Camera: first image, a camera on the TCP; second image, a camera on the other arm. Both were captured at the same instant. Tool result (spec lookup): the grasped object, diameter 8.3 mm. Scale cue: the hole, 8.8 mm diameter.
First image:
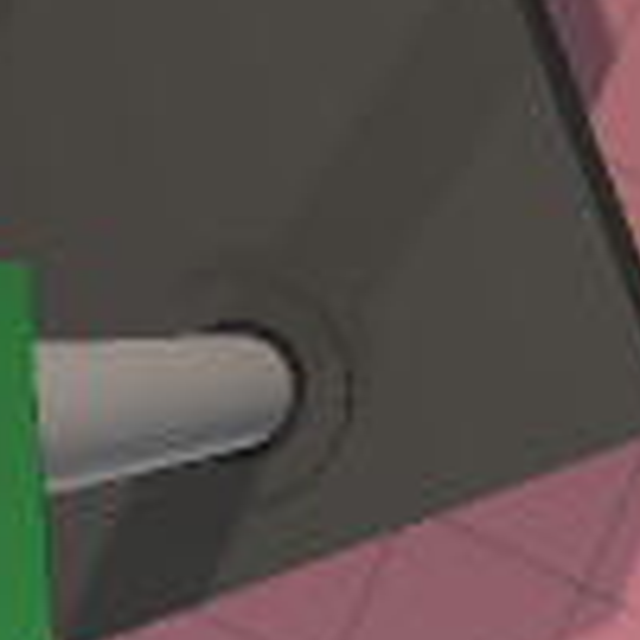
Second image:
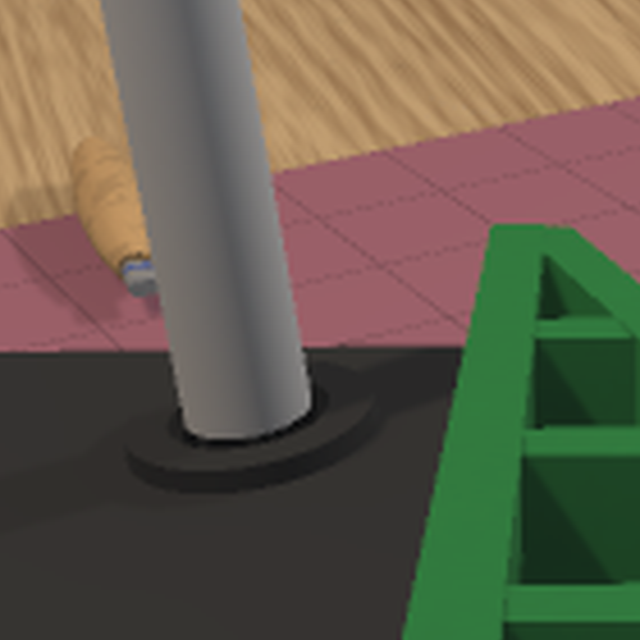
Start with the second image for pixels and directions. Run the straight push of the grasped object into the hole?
Yes. It's lined up and straight, so guide it straight in.
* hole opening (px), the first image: [236, 391]
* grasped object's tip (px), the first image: [236, 391]
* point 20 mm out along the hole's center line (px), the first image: [179, 399]
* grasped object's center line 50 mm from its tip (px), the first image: [69, 414]
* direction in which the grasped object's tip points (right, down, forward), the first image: [0.00, 0.00, 1.00]
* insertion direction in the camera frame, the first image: [0.00, 0.00, 1.00]
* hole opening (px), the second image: [248, 412]
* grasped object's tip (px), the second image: [248, 410]
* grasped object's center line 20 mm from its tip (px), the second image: [192, 119]
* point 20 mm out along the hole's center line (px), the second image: [193, 122]
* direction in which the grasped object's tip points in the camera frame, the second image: [0.12, 0.92, 0.37]
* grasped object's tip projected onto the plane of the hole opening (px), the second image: [248, 412]
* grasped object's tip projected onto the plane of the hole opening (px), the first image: [236, 391]
